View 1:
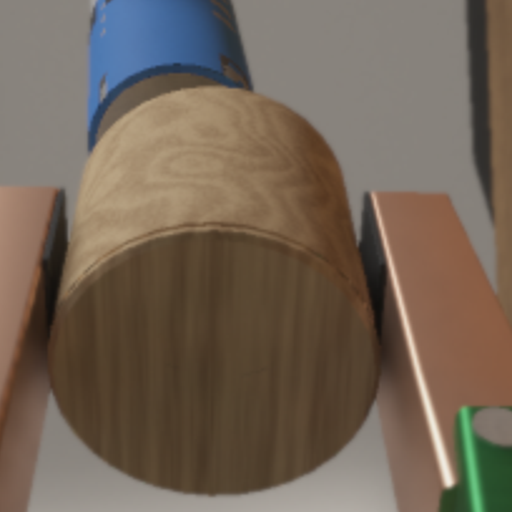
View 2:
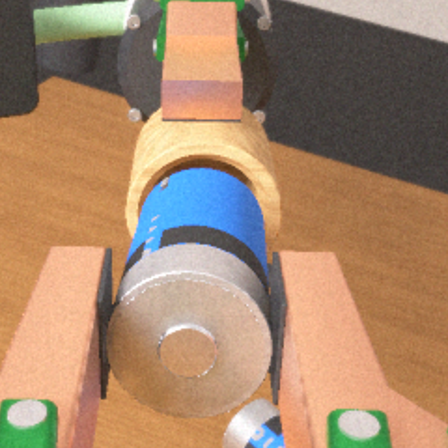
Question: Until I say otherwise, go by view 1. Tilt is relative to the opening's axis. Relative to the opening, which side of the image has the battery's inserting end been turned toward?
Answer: Right
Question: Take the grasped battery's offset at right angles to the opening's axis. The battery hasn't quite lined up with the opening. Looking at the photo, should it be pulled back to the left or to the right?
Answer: It should be pulled back to the right.
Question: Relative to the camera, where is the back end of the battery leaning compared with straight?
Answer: Toward the camera
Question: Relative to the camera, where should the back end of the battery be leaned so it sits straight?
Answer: Away from the camera
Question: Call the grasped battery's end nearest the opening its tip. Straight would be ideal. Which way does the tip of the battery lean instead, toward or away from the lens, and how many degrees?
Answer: Away from the lens, 3°
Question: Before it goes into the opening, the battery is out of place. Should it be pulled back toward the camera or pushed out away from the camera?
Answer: Pushed out
